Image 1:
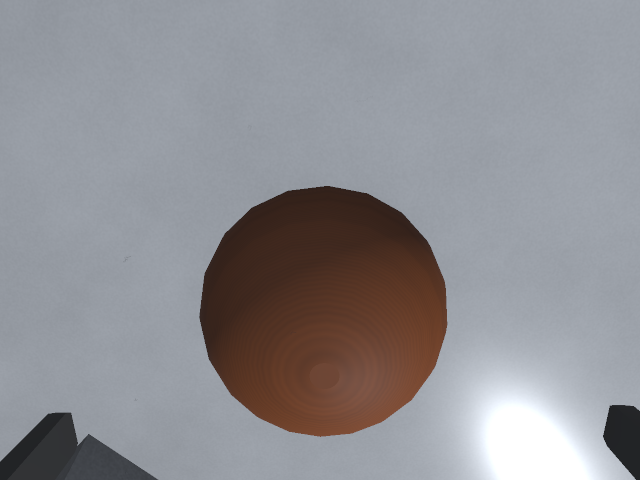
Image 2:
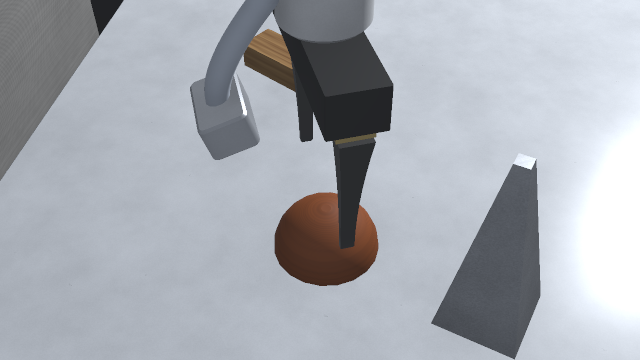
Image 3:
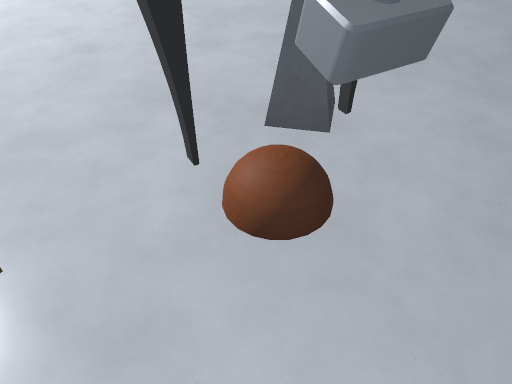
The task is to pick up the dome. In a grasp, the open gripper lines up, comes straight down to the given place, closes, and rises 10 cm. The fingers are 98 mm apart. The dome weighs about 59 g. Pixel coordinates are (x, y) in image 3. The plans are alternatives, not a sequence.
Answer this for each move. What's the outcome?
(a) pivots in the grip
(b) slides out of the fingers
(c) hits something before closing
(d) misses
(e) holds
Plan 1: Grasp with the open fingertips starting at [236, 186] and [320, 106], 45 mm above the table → d
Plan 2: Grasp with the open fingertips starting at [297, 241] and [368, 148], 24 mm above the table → d
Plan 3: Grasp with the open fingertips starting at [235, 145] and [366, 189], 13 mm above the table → b
